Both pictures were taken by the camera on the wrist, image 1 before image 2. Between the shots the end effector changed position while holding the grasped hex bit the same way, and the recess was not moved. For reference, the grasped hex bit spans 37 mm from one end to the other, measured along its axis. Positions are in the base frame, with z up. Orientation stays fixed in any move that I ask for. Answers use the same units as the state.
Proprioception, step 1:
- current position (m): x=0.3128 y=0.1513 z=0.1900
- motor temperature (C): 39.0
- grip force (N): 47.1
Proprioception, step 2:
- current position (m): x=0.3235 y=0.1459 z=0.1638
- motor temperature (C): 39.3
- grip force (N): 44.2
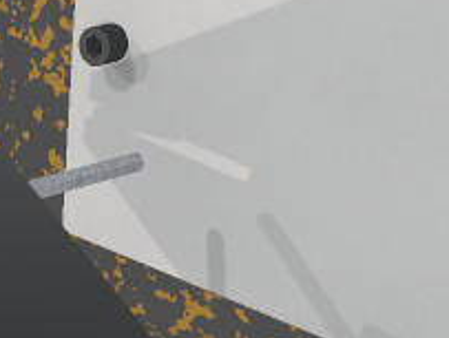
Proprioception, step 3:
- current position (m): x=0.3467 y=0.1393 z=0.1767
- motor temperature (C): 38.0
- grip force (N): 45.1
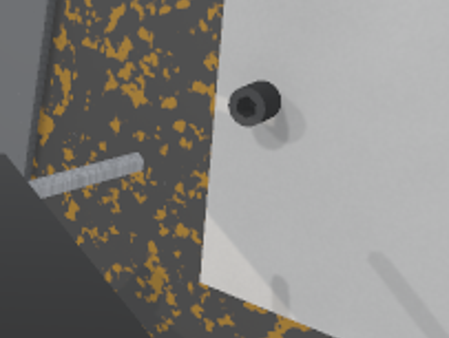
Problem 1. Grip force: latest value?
45.1 N
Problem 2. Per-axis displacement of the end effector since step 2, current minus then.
x=0.0232 y=-0.0066 z=0.0129
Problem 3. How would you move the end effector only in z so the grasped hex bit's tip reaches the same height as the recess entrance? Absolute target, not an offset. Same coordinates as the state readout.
x=0.3467 y=0.1393 z=0.1542
